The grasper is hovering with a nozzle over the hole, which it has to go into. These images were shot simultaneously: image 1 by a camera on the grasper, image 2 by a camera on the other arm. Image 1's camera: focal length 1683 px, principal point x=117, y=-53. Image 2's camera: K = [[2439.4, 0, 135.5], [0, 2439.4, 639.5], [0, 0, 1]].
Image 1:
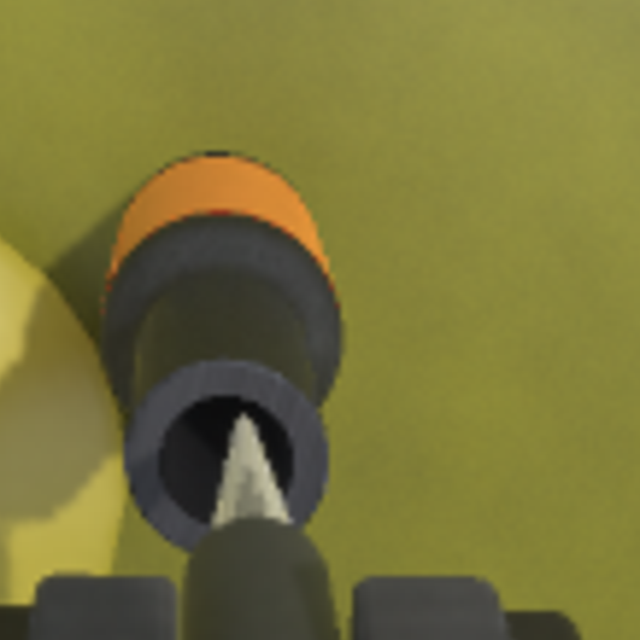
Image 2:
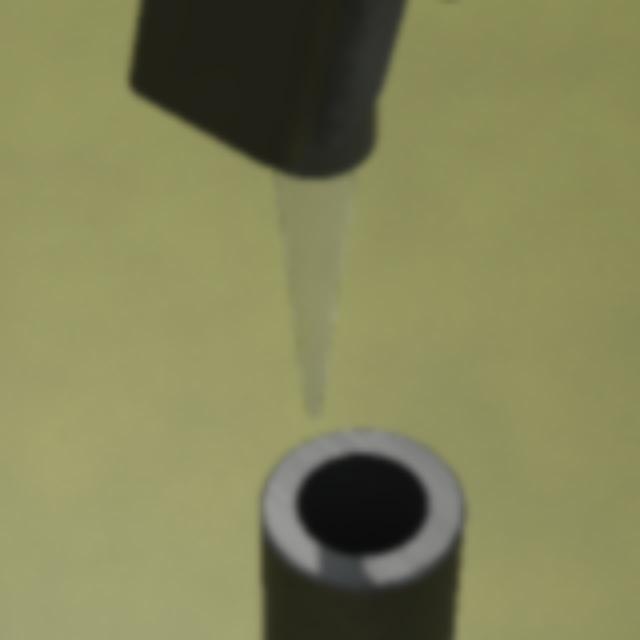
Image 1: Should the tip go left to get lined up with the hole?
Yes

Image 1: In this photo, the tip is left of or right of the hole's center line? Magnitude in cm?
Right, 0.2 cm

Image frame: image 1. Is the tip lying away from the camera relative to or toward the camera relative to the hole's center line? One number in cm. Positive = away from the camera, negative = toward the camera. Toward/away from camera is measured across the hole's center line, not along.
-0.5

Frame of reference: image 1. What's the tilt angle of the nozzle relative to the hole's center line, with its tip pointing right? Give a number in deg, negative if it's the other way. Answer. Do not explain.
0

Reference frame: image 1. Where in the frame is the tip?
x=243, y=425

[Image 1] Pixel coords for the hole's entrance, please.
x=226, y=461

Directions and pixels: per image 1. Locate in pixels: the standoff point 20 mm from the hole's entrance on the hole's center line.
x=230, y=562

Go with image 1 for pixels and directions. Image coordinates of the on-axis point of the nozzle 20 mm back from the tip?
x=251, y=525

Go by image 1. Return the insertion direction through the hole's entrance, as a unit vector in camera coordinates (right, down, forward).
[0.05, -0.04, 1.00]

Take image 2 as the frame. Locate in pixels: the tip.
x=313, y=412

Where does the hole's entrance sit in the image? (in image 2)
x=362, y=504

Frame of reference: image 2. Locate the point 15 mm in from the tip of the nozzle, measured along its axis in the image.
x=314, y=280

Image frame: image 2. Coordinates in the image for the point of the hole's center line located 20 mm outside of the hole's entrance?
x=367, y=336

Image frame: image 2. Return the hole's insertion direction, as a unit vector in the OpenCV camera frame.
[0.06, 0.58, 0.81]

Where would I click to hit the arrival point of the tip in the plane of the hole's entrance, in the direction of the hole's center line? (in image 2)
x=313, y=468

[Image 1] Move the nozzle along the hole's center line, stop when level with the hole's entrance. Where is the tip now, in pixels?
x=241, y=396

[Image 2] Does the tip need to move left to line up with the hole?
No

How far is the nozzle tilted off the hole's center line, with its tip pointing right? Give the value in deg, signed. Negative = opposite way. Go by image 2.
0
